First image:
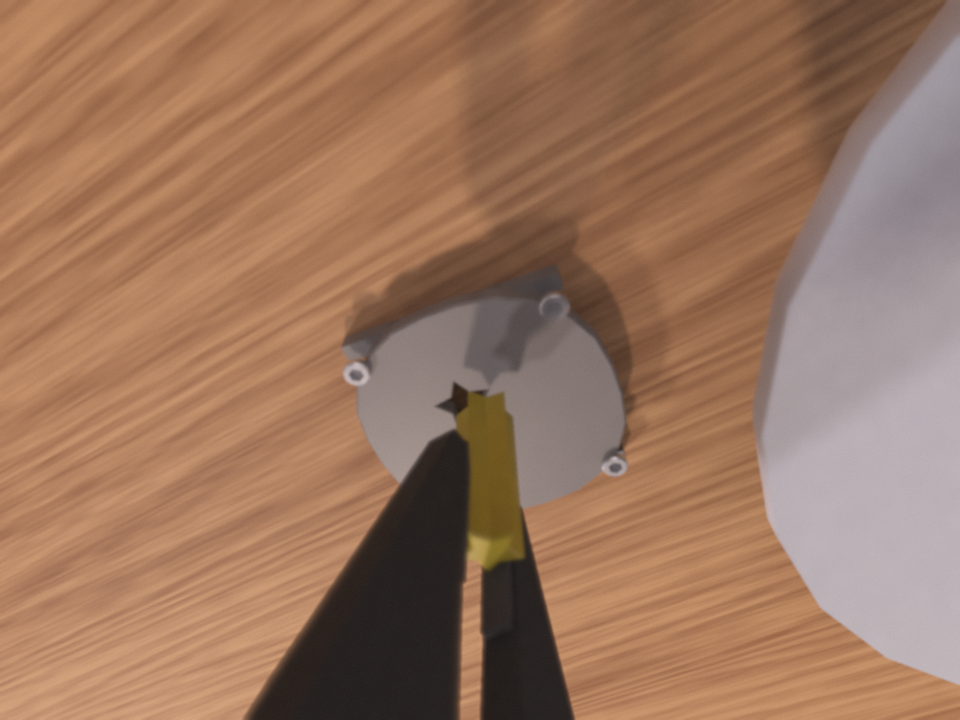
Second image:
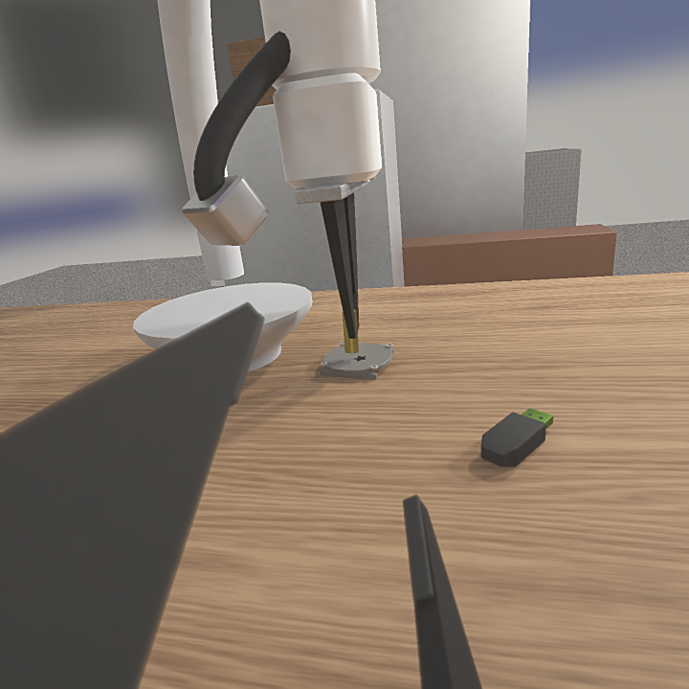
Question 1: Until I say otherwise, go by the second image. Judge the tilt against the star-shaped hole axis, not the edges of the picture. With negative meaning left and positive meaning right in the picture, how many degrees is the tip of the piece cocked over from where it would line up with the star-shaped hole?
-2°

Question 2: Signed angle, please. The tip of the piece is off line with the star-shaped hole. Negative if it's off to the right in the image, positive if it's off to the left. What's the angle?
2°

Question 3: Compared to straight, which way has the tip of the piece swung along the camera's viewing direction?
Toward the camera

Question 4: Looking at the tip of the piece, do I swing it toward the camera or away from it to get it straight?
Away

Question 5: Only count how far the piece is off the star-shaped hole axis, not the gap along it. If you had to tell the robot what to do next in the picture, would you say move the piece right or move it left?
I'd say move it right.

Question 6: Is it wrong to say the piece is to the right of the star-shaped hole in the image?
Yes
